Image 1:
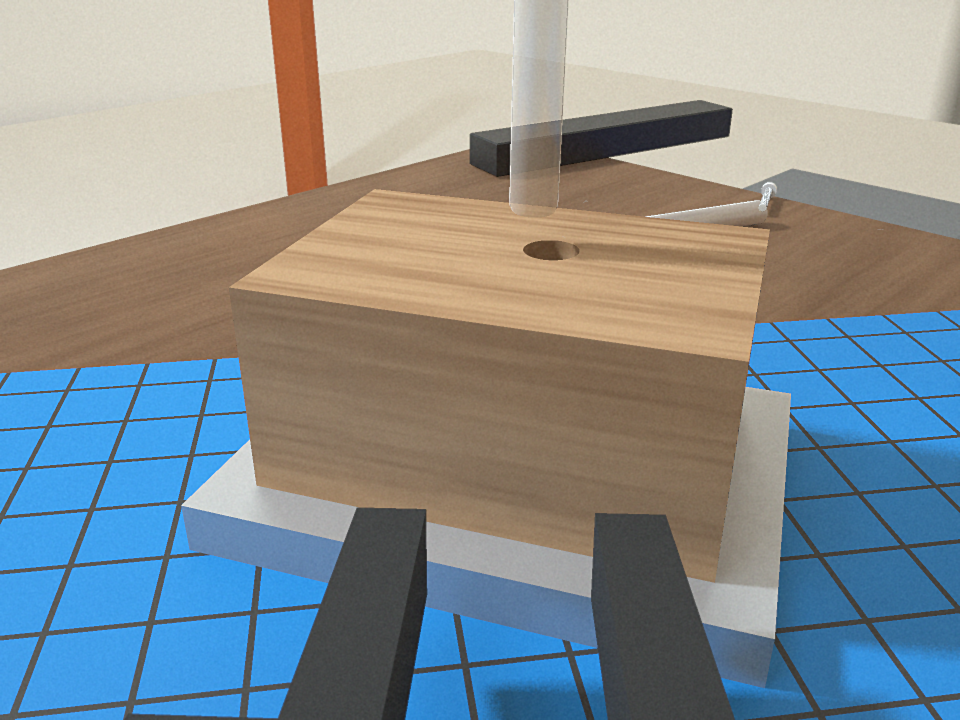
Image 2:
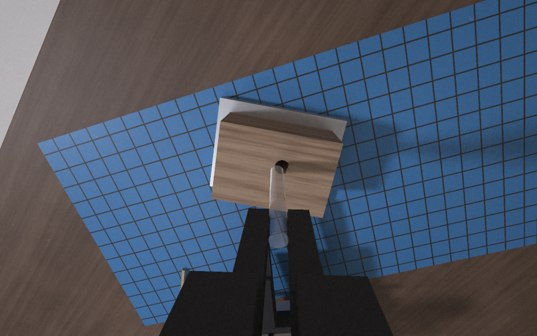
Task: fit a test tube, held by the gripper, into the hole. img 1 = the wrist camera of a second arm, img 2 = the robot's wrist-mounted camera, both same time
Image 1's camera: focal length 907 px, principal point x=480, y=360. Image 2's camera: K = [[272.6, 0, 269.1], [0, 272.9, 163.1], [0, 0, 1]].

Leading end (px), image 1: x=533, y=209
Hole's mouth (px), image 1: x=551, y=250
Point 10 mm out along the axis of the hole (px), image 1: x=553, y=196
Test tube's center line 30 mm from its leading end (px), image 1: x=540, y=33
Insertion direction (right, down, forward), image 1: [0.00, 0.89, 0.46]
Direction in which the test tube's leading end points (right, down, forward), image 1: [-0.01, 0.86, 0.51]
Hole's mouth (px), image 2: x=282, y=167
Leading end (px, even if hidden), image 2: x=277, y=170
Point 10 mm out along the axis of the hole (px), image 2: x=282, y=172
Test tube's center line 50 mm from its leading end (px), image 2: x=277, y=211
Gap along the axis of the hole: 7.4 mm
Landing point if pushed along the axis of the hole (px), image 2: x=277, y=166
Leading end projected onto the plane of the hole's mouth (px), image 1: x=532, y=248
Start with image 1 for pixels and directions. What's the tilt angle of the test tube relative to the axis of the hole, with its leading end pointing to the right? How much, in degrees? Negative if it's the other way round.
-0.6
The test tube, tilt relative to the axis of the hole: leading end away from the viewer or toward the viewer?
Away
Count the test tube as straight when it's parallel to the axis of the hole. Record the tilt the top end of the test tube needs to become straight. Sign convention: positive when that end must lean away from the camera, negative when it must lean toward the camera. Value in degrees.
3.3°
